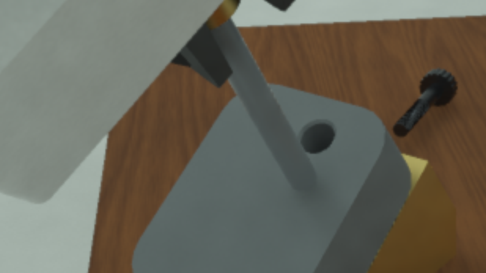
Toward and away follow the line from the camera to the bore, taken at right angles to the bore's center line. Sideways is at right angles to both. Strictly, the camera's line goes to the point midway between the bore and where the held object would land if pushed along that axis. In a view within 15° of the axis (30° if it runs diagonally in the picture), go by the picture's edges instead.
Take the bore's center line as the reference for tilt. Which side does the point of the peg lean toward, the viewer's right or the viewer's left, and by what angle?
The viewer's left, 4.7°

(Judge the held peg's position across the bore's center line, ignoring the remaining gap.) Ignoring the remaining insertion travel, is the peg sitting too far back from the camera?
No.

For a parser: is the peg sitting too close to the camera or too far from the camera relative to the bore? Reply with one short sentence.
It is too close to the camera.

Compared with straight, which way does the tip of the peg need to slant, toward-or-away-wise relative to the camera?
Away from the camera

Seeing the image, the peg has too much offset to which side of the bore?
The left
